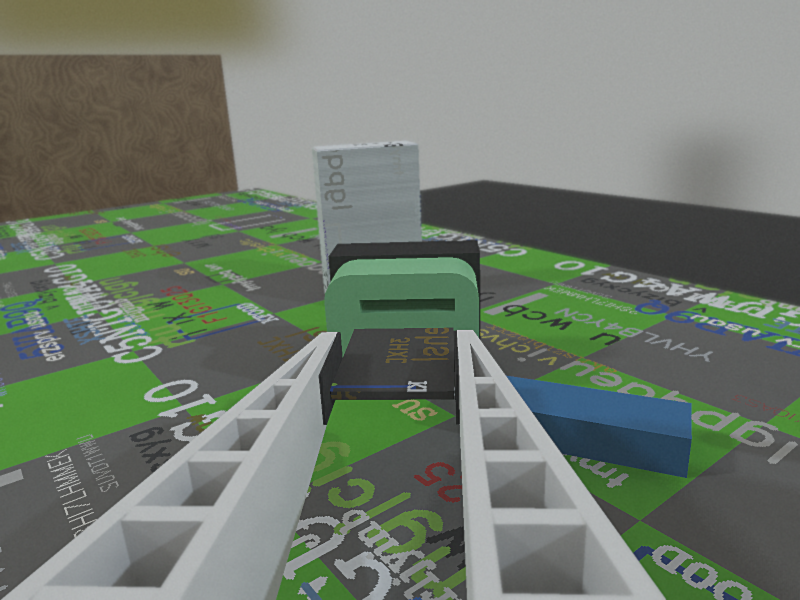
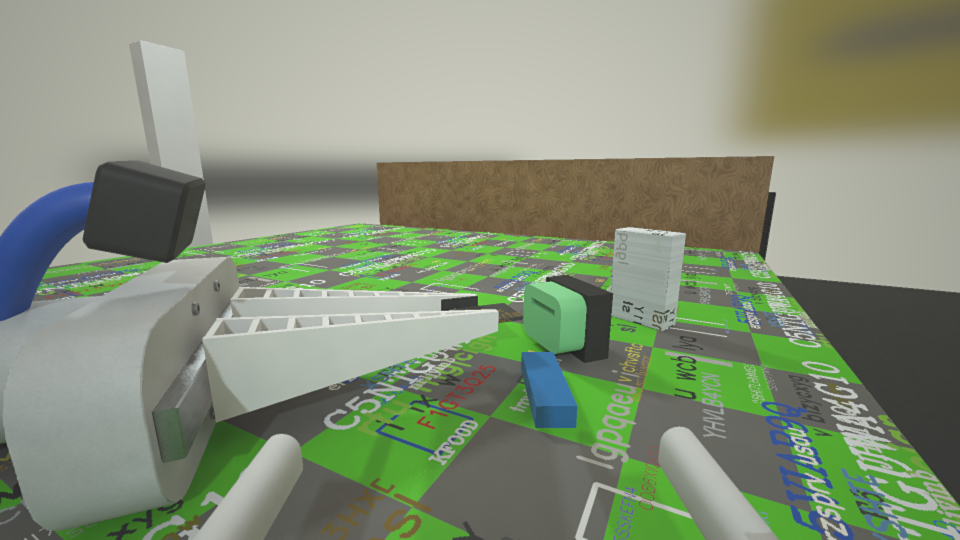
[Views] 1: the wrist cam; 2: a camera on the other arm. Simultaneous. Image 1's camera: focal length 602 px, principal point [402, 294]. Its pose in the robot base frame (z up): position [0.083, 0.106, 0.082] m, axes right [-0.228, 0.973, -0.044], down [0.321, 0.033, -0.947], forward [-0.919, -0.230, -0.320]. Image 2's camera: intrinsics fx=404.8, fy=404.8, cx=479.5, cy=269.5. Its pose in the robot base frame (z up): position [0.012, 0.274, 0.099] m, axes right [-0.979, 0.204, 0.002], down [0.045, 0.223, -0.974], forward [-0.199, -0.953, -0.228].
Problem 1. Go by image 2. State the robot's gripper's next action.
It's lined up and straight, so slide it straight in.
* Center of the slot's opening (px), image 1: [407, 305]
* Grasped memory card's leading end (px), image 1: [403, 331]
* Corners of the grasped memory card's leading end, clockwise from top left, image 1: [354, 328], [453, 327], [453, 335], [355, 336]
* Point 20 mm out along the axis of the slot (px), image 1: [402, 334]
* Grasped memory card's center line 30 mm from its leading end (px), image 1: [392, 390]
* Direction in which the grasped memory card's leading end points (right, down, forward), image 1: [0.08, -0.32, 0.94]
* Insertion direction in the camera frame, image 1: [0.07, -0.32, 0.94]
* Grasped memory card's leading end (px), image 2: [513, 310]
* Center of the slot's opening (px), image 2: [542, 306]
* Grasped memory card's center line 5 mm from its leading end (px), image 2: [505, 311]
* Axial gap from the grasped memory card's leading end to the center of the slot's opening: 17.9 mm
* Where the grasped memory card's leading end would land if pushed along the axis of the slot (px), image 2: [542, 307]
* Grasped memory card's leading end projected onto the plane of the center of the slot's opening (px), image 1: [408, 306]
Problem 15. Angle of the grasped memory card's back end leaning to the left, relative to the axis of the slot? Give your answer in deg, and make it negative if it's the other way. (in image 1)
0.3
